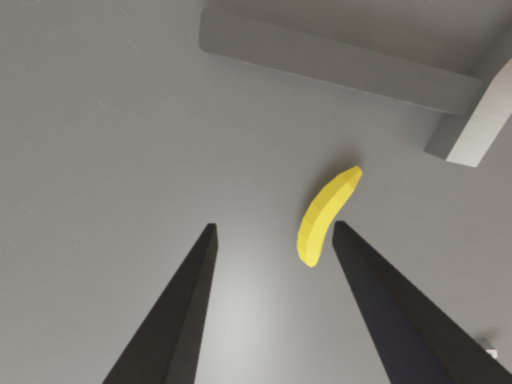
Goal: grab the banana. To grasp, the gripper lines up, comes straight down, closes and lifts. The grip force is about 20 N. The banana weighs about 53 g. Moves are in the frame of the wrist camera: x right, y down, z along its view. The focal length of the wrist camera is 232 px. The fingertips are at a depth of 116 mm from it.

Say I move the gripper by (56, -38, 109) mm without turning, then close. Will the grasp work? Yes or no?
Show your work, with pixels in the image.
Open fingertips: (293, 175) and (353, 173)
Their height above the table: 12 mm
Way in: a finger hits the banana at (354, 181).
Answer: No

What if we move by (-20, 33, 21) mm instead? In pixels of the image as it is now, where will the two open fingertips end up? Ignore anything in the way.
(188, 283) and (286, 281)

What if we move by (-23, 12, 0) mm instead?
(171, 258) and (286, 255)

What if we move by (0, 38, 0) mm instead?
(216, 310) and (332, 308)

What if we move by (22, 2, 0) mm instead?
(262, 237) and (377, 235)
